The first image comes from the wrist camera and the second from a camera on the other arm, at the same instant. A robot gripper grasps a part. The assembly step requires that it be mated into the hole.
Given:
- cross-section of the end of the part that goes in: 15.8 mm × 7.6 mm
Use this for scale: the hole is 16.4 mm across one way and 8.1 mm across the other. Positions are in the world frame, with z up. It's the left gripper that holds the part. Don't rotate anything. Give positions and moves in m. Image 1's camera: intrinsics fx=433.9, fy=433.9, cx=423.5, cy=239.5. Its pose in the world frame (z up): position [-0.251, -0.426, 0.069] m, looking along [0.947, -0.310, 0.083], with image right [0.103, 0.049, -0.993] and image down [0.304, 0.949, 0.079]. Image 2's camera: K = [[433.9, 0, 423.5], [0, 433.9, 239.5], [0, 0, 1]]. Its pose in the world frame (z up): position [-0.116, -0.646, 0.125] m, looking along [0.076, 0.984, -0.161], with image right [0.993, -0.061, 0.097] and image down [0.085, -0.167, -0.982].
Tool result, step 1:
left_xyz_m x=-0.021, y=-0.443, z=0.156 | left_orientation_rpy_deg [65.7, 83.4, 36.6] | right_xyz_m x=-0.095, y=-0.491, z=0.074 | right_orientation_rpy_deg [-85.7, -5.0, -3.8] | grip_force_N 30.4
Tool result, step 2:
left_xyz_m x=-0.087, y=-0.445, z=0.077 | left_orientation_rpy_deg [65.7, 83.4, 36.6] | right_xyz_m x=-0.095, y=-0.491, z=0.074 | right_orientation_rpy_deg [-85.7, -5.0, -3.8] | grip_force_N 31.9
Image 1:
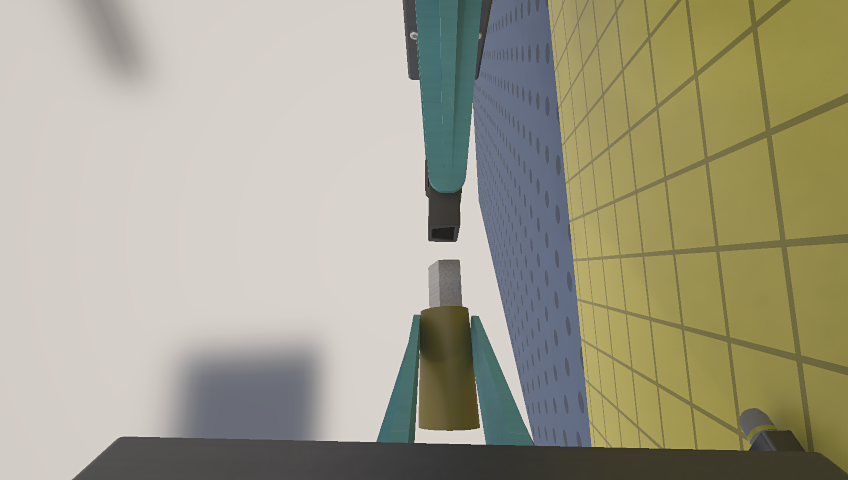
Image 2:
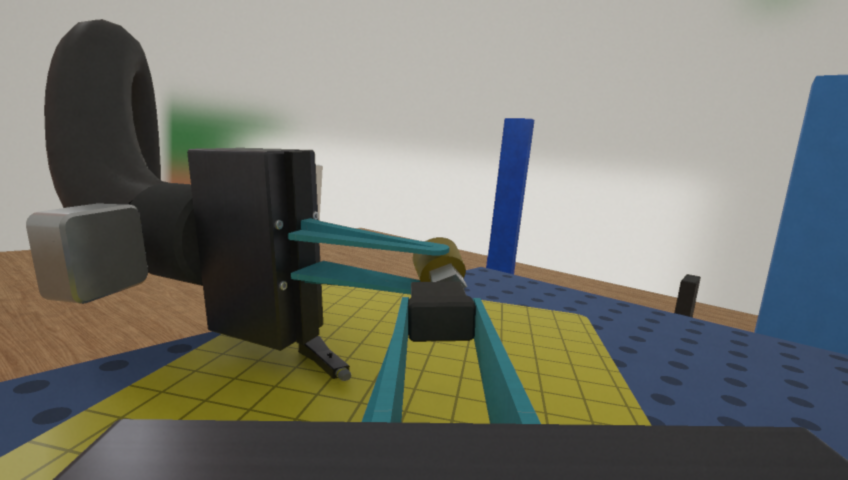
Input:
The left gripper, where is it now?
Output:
x=-0.087, y=-0.445, z=0.077
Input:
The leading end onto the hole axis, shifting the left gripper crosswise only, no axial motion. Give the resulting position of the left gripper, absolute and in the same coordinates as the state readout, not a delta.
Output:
x=-0.093, y=-0.445, z=0.076
